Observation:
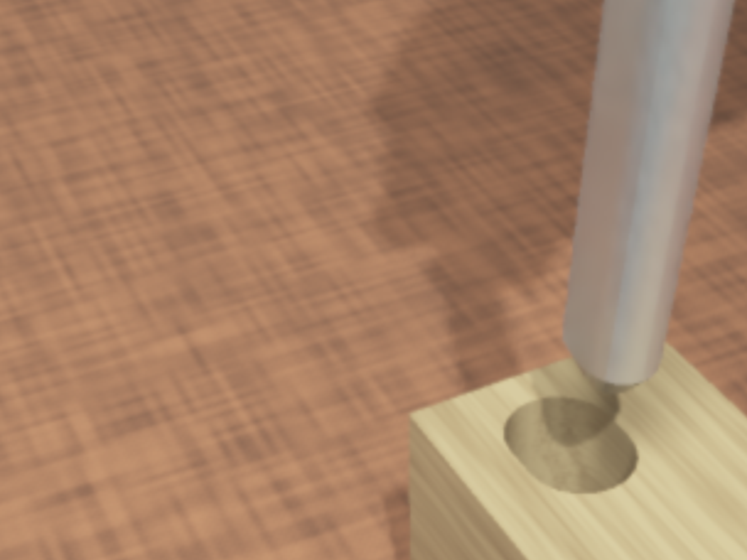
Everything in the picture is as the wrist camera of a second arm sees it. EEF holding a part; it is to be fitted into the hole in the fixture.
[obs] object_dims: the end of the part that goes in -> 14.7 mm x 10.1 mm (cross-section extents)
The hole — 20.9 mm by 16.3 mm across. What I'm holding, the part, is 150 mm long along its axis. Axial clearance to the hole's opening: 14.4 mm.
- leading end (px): (606, 372)
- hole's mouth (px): (570, 443)
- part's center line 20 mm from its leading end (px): (628, 240)
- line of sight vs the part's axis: 50°
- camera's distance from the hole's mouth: 19.0 cm
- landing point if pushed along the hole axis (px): (595, 455)
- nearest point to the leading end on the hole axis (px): (579, 360)
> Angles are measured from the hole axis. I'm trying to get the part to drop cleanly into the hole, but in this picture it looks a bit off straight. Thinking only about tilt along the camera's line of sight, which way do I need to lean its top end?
Away from the camera
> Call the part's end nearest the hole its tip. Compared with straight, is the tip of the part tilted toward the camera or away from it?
The tip is tilted 2° away from the camera.
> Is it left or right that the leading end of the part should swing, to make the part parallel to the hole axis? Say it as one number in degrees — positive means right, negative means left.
1
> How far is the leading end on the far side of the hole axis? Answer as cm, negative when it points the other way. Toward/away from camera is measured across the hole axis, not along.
-0.19
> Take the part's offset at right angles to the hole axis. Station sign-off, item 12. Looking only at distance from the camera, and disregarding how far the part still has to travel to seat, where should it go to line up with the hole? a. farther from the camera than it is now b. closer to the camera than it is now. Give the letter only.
a
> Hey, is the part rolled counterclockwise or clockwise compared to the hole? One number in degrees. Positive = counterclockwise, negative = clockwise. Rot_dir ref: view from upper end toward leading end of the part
-2
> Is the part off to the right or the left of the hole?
It's off to the right.
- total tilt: 2°
